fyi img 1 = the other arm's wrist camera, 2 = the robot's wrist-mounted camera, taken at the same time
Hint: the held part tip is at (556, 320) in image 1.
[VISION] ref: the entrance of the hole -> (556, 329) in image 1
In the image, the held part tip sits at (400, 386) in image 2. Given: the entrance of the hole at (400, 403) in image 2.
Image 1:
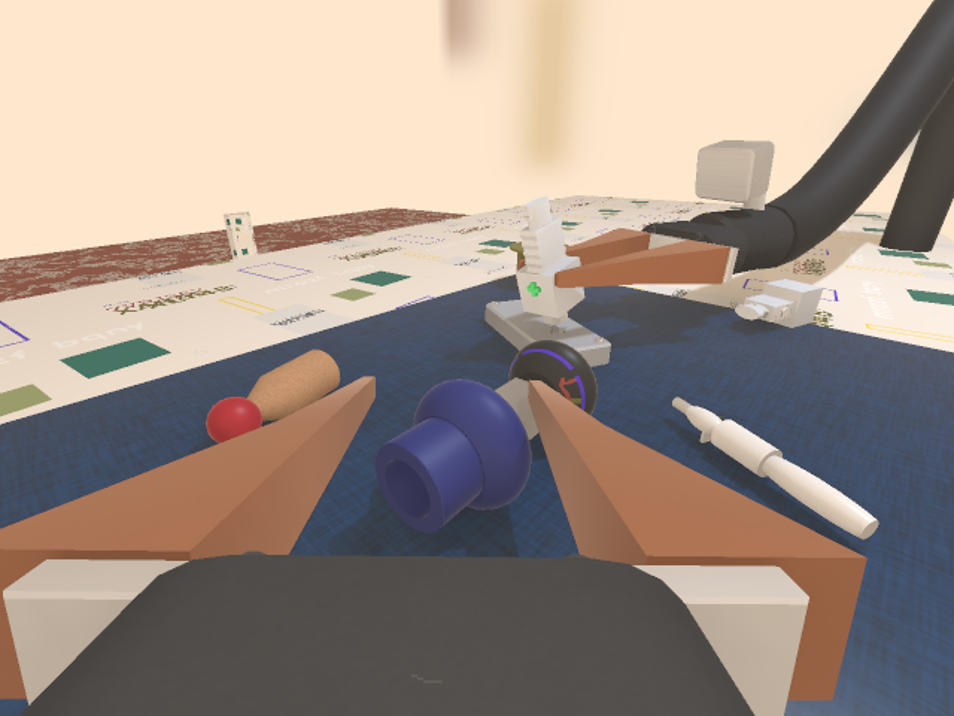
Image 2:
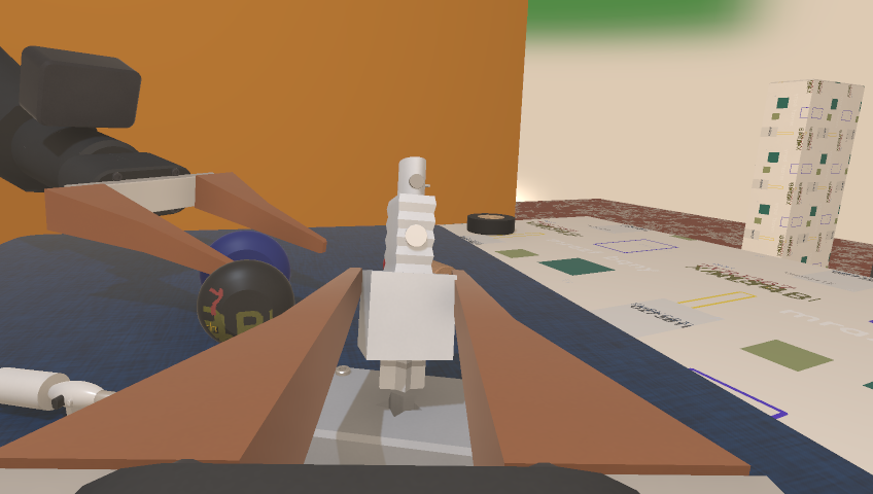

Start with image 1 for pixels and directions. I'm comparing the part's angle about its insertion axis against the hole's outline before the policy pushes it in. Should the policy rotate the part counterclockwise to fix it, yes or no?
No.
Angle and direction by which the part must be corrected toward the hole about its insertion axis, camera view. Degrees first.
23.2° clockwise
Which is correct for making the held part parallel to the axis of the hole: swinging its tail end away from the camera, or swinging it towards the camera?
Away
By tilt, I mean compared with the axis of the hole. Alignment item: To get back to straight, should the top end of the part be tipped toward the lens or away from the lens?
The top end should be tipped 9.0° away from the lens.
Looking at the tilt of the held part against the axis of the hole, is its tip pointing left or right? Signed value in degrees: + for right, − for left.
12.4
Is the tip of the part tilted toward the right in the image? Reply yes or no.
yes
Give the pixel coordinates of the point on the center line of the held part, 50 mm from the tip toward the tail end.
(542, 236)
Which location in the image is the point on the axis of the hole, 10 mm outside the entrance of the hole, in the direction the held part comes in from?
(557, 313)
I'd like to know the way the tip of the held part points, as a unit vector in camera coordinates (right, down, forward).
[0.24, 0.83, 0.51]
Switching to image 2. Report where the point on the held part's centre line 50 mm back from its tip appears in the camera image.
(409, 221)
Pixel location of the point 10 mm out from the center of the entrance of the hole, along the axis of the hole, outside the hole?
(400, 373)
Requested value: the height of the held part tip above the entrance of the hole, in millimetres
5.5 mm
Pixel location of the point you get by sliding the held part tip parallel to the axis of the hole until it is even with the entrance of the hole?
(400, 403)
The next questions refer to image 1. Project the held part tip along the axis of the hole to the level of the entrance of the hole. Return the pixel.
(556, 329)
